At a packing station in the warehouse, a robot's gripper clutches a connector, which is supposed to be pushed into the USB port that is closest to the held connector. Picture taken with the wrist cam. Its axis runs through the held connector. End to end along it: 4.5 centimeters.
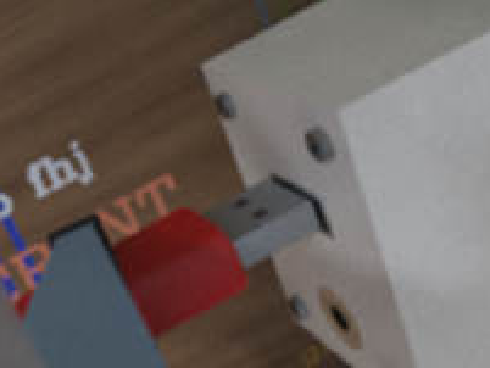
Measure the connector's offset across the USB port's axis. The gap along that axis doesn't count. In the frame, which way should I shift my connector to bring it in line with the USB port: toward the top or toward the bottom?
bottom
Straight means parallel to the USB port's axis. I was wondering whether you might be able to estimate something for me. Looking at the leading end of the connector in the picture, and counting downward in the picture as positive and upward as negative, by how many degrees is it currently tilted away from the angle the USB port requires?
-2°
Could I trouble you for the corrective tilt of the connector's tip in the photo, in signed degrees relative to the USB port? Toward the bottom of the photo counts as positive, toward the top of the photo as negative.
+2°
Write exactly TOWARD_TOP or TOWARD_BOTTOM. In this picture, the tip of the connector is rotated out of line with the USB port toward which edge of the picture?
TOWARD_TOP
